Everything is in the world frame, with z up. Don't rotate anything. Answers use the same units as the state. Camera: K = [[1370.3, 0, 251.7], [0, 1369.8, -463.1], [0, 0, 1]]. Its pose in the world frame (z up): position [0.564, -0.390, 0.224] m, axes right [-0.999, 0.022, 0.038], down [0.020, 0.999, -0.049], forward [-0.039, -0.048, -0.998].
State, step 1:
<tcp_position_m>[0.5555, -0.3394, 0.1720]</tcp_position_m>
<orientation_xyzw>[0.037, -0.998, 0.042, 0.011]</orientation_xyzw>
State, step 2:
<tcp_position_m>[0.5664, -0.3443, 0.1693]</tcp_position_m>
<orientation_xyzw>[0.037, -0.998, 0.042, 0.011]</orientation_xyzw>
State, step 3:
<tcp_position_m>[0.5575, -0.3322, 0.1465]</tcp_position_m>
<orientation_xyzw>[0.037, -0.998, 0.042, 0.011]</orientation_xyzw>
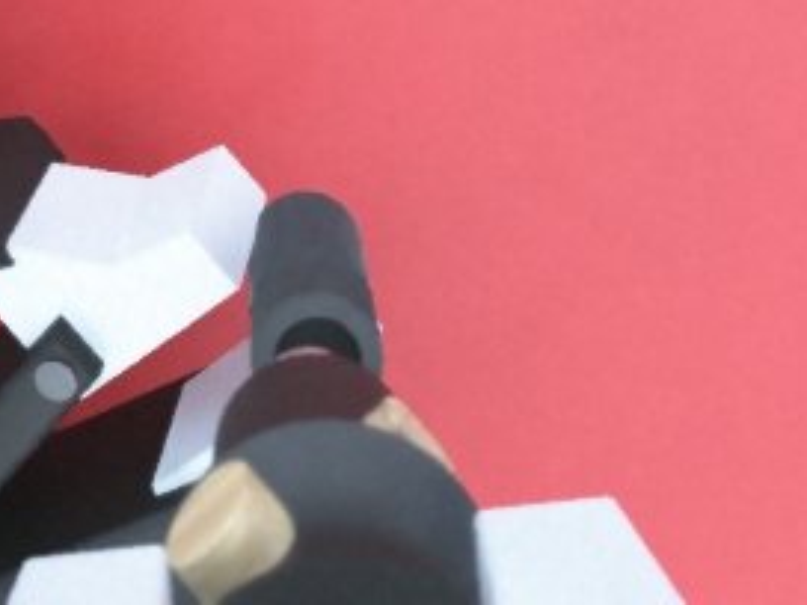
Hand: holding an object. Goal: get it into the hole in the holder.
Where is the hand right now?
[0.5575, -0.3322, 0.1465]

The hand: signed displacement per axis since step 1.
[0.0020, 0.0072, -0.0255]

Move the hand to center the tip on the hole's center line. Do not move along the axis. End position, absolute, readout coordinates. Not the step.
[0.5554, -0.3196, 0.1464]
